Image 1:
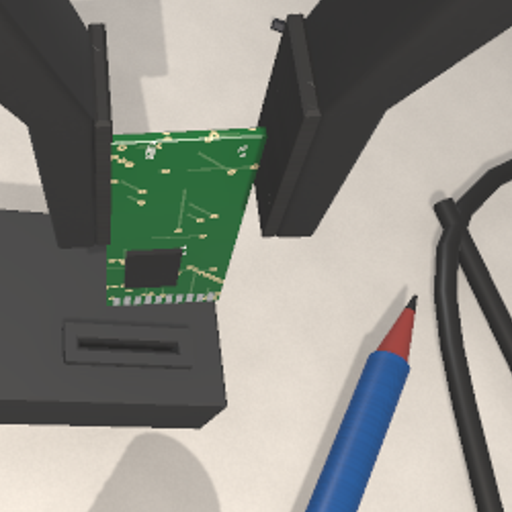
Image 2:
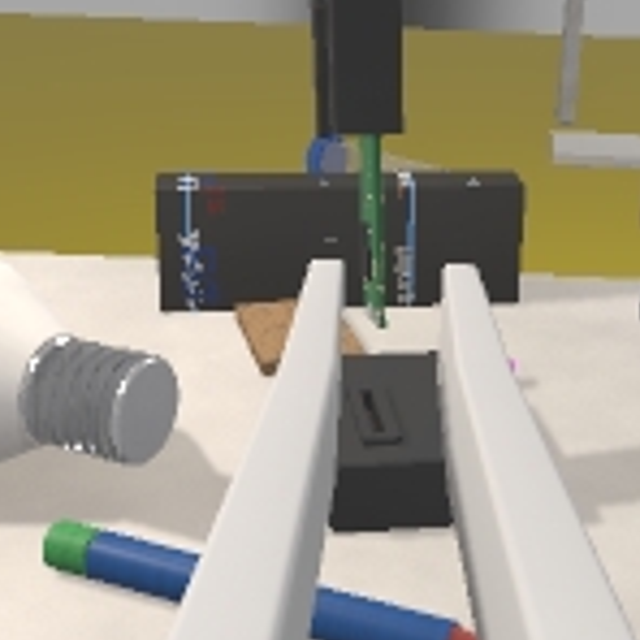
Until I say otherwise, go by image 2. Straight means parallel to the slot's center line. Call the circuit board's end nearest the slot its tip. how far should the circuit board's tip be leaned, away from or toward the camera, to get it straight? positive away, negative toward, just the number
+14.5°

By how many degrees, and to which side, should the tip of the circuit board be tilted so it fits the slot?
3.1° to the left

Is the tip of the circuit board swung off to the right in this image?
Yes.

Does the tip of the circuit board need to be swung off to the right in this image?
No.
